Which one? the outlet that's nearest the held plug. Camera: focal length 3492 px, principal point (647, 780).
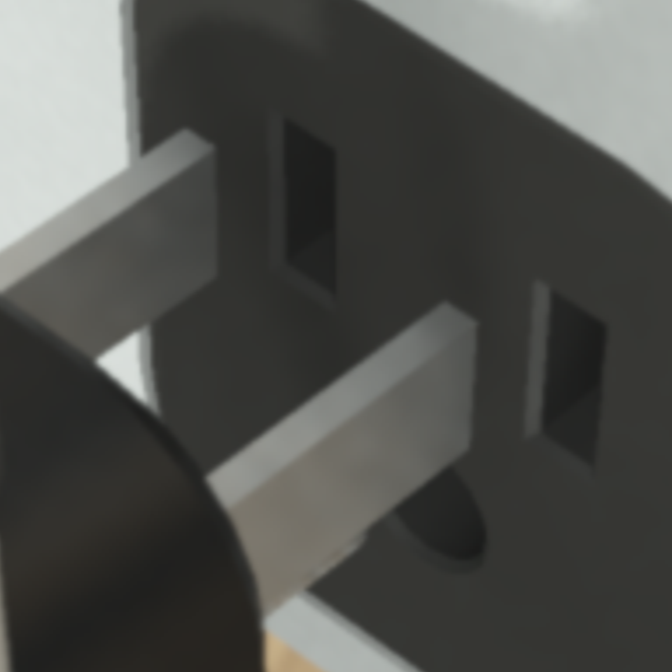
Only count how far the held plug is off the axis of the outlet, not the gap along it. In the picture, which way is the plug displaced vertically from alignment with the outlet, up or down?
Up
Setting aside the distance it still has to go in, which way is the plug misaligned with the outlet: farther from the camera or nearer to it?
Farther
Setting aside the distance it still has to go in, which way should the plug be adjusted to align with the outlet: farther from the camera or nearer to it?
Nearer
